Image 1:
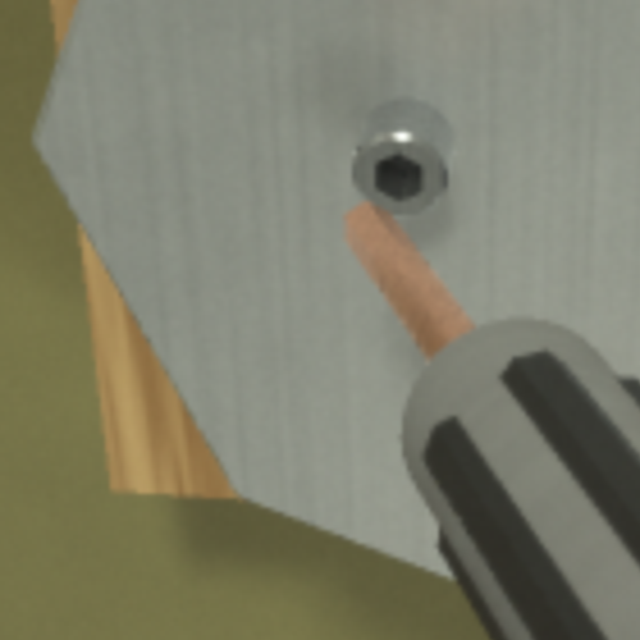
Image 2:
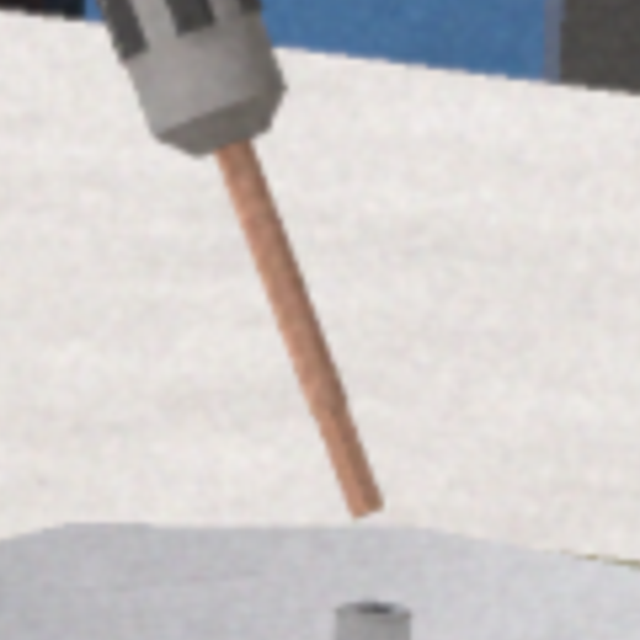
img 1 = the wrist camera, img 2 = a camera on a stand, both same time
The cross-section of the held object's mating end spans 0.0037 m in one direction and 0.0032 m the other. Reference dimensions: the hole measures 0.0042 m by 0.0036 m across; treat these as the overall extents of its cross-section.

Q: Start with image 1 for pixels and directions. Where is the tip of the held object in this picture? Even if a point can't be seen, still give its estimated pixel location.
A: [366, 224]

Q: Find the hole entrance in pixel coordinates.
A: [399, 177]

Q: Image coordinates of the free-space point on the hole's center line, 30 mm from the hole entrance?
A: [339, 419]

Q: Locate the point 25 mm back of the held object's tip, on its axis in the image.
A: [455, 348]

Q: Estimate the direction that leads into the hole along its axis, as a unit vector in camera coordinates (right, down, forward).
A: [0.08, -0.66, 0.75]

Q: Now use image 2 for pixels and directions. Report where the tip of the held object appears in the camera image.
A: [369, 514]

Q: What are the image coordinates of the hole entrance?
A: [373, 608]

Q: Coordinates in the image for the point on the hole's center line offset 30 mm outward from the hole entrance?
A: [384, 279]

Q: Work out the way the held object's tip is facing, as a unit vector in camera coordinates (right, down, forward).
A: [0.35, 0.93, 0.11]

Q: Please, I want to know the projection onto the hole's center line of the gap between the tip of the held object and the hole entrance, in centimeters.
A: 0.91

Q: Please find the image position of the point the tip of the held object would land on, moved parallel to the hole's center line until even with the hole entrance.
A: [366, 613]

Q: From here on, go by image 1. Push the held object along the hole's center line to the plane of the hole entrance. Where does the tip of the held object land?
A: [383, 158]

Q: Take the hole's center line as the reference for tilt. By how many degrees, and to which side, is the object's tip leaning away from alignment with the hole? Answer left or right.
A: 17 degrees, left

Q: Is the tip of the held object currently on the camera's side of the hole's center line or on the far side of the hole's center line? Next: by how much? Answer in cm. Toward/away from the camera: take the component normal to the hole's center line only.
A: 0.12 cm to the camera's side

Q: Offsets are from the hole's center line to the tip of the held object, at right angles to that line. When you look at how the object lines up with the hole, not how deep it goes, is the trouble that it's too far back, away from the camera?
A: No

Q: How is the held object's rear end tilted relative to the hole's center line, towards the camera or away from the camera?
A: towards

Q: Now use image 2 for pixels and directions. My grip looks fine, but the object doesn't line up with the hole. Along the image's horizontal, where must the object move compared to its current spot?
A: To the right of it.

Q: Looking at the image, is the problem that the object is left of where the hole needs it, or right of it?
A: It's left of it.

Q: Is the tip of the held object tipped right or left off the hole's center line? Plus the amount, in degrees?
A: 22° right
